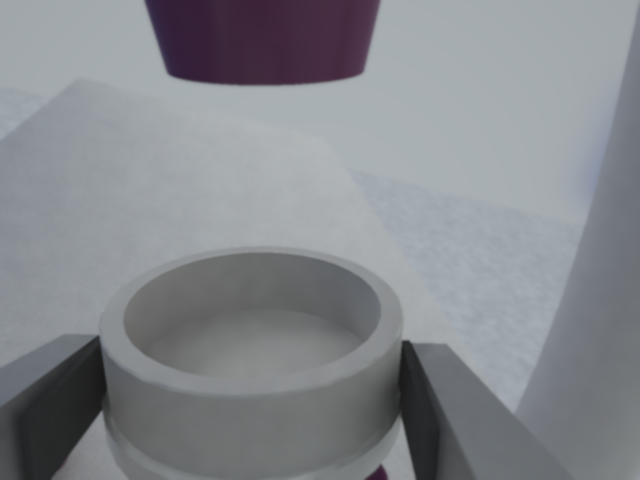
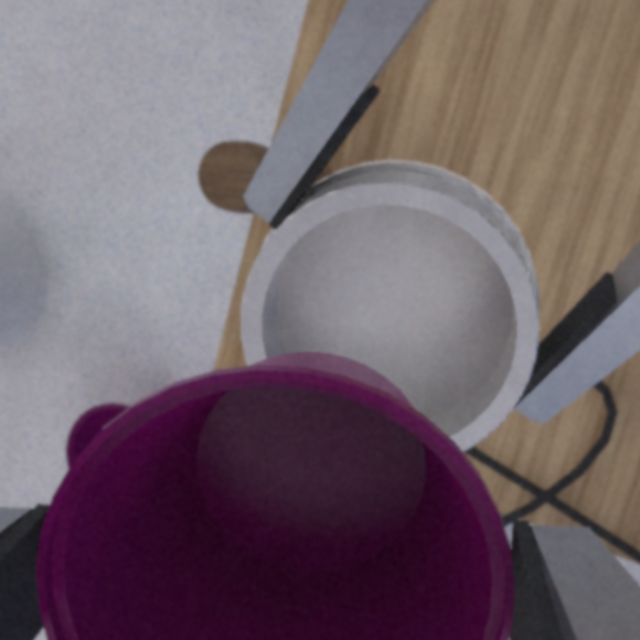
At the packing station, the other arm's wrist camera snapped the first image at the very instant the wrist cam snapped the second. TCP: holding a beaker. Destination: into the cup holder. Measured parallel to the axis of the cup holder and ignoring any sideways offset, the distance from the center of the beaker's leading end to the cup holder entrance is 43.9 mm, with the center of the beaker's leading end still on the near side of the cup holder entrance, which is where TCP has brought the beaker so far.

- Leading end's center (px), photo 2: (311, 467)
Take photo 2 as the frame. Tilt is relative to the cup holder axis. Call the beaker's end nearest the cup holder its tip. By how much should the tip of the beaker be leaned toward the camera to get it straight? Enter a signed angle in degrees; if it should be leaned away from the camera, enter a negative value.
2°
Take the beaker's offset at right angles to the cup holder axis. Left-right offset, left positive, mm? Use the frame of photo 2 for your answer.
6.2 mm
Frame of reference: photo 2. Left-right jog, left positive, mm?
-6.2 mm
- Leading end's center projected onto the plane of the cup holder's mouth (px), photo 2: (343, 374)
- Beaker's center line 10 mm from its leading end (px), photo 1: (265, 12)
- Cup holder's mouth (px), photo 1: (255, 302)
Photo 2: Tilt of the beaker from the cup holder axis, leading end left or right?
Left
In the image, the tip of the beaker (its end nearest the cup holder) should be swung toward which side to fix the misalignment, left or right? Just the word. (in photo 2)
right
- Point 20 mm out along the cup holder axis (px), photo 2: (381, 365)
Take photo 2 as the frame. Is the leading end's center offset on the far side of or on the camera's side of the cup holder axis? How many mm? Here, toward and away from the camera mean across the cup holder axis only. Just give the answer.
Far side, 11.0 mm
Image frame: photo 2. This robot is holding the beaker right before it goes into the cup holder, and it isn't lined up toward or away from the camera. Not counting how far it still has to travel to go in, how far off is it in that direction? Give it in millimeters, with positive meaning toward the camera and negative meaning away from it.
-11.0 mm
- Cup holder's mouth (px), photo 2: (388, 332)
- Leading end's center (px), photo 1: (267, 68)
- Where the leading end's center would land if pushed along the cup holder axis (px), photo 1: (270, 275)
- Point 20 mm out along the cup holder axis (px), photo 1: (252, 208)
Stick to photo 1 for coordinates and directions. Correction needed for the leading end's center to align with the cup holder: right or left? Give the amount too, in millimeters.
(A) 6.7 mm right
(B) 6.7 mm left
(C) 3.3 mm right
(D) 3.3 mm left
D
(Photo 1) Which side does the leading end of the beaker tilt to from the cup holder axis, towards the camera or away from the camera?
Away
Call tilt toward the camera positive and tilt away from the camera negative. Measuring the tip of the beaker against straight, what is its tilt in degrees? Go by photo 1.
-3°
